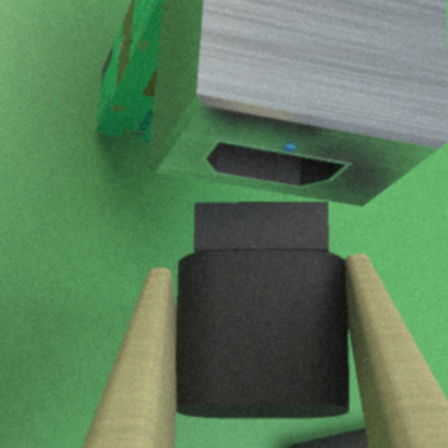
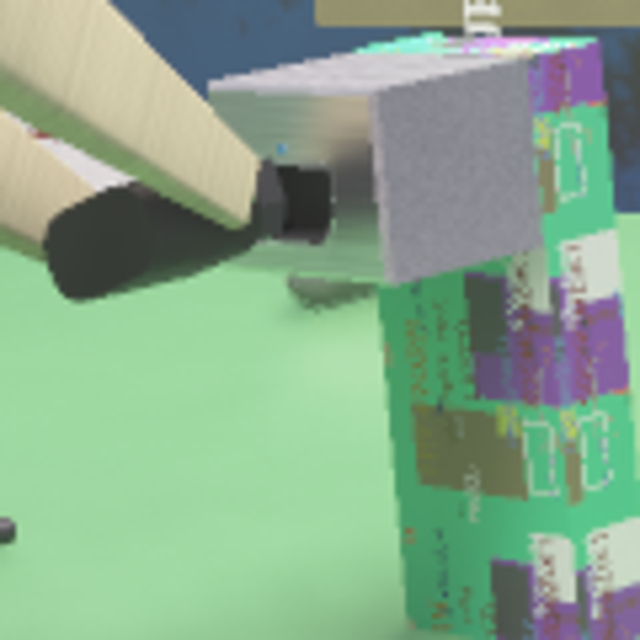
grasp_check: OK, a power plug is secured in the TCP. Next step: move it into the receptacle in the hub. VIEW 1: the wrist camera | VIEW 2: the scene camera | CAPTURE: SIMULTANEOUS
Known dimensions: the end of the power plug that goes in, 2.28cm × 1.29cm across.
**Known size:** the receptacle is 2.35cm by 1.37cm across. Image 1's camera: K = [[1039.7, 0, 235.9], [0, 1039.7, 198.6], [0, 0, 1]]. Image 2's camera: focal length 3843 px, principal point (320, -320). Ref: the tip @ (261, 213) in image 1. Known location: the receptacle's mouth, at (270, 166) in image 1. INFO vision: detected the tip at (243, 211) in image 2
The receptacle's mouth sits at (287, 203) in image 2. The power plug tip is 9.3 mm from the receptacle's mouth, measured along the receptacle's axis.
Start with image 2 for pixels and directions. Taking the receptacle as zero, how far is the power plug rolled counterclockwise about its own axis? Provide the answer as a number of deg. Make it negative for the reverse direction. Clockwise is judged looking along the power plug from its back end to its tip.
20
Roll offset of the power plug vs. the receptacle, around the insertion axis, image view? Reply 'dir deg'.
ccw 20
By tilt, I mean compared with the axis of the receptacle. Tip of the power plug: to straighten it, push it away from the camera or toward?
Toward
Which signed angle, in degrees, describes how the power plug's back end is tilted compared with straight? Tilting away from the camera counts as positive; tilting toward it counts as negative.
-3°
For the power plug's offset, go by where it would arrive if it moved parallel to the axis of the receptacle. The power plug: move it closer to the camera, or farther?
Closer
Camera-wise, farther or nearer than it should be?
Farther
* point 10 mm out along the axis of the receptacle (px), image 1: (268, 219)
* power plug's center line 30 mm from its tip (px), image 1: (262, 384)
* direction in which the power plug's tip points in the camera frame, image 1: [0.01, -0.94, 0.35]
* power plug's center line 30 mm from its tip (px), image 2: (117, 240)
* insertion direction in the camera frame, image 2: [0.73, -0.08, 0.68]
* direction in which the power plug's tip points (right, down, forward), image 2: [0.70, -0.06, 0.72]
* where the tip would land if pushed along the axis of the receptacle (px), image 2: (281, 202)
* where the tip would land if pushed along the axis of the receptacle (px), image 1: (264, 165)
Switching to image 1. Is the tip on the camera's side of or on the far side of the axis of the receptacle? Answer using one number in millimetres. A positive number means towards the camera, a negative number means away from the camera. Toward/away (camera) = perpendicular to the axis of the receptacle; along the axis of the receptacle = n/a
0.6
